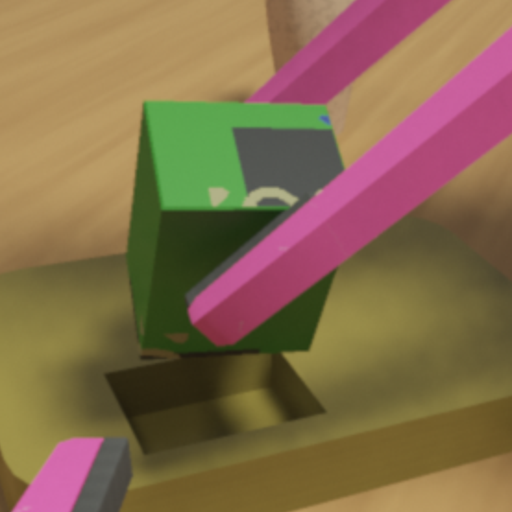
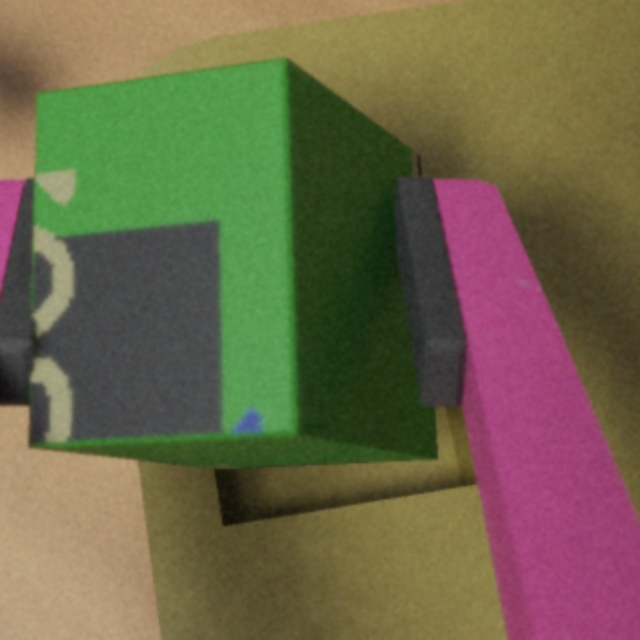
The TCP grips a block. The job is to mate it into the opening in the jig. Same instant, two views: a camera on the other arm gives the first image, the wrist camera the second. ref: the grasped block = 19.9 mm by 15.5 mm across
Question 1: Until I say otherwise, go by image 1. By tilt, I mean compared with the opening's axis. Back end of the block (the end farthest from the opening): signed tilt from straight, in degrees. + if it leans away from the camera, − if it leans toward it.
-22°

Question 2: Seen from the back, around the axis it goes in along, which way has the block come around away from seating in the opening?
Clockwise

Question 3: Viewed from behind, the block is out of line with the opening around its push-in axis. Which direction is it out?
Clockwise

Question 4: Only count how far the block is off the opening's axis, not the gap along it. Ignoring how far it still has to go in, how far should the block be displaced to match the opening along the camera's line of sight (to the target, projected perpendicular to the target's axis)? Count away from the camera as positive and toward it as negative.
+0.8 mm

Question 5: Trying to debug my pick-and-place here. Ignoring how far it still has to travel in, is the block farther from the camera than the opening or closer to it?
Closer

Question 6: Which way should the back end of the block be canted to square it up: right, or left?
It should be canted left.

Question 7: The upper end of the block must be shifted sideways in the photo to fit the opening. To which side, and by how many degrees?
Left, 8°

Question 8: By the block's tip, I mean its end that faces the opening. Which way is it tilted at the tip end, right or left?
left

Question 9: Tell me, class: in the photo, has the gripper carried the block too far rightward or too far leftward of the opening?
It has carried it too far rightward.
